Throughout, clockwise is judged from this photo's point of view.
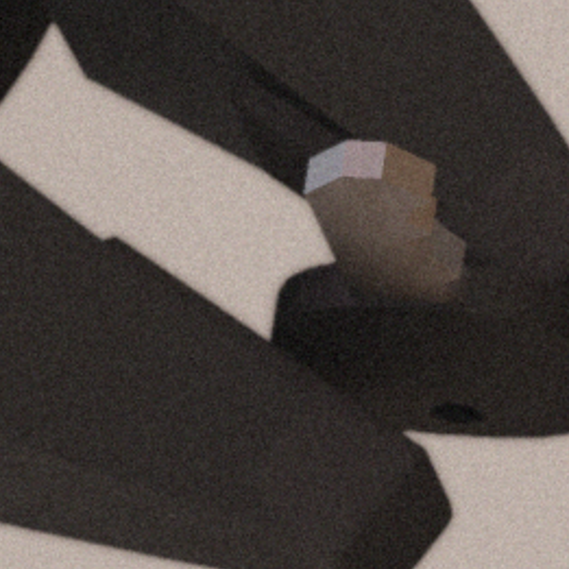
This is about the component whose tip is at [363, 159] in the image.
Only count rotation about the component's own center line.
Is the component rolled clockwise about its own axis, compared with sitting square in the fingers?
no
